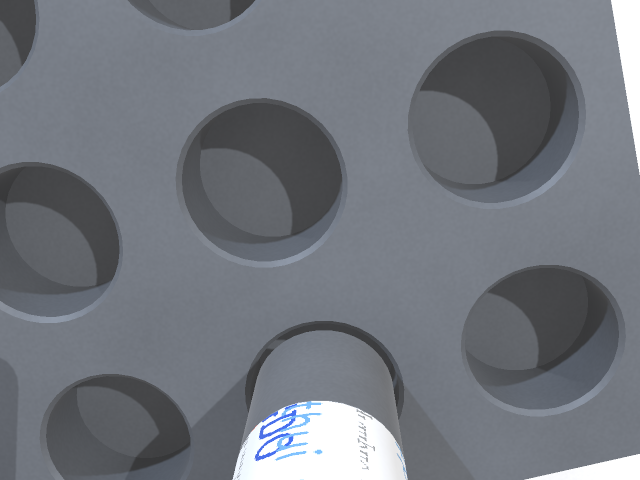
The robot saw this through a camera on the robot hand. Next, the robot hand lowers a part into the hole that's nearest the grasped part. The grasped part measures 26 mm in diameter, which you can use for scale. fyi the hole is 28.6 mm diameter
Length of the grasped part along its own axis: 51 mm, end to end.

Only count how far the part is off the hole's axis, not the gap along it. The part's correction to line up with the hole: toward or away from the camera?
Away
